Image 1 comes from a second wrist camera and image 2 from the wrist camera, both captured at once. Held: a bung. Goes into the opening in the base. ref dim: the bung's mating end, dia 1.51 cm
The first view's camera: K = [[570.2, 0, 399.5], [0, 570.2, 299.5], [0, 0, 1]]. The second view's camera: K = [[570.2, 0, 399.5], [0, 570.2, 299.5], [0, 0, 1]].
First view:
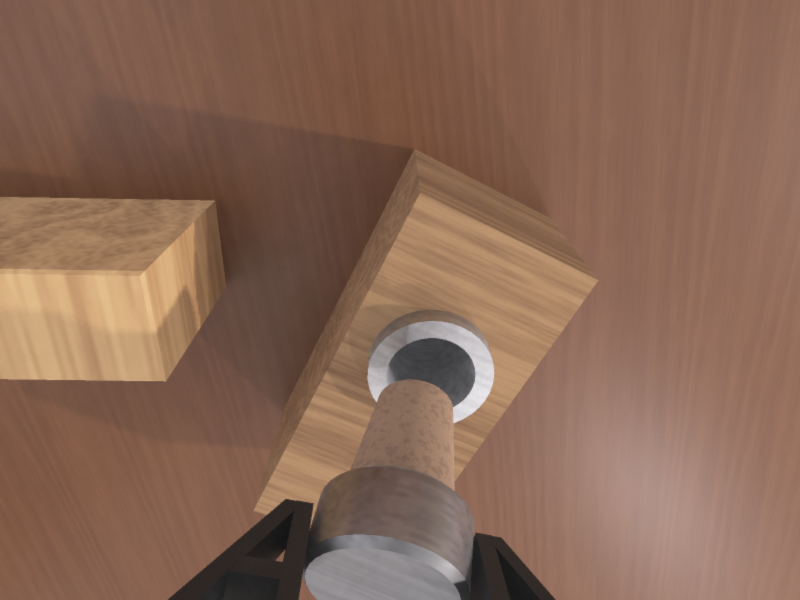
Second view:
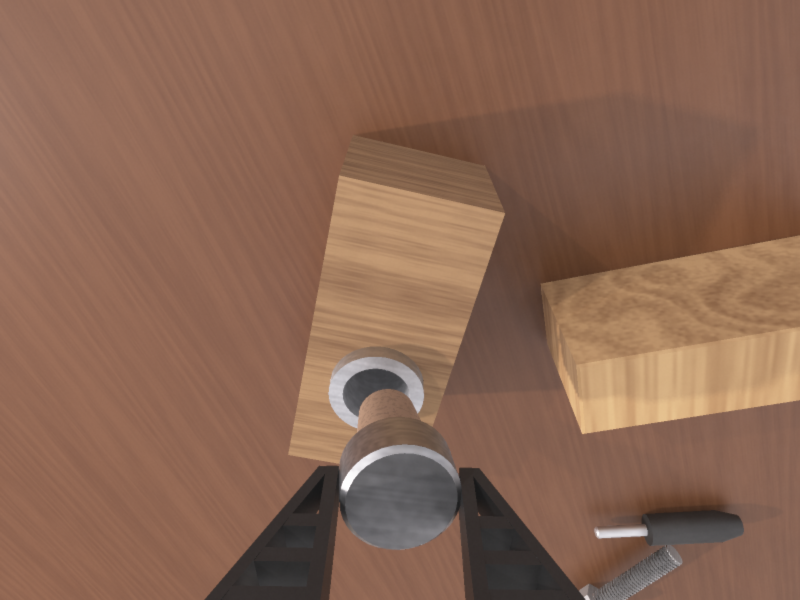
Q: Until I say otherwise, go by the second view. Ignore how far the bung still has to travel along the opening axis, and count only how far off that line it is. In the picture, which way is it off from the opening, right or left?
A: right
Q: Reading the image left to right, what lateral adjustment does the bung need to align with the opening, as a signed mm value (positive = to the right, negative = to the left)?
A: -2.7 mm
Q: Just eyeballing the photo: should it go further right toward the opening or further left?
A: It should go further left.
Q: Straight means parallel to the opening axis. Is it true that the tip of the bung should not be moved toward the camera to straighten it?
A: No
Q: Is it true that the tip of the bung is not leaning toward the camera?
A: Yes
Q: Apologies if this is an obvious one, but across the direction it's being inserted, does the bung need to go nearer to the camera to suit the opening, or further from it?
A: further
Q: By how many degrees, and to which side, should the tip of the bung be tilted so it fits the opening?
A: 6° to the right
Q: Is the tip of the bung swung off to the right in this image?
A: No.
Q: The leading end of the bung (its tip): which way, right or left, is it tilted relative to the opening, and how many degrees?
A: Left, 6°
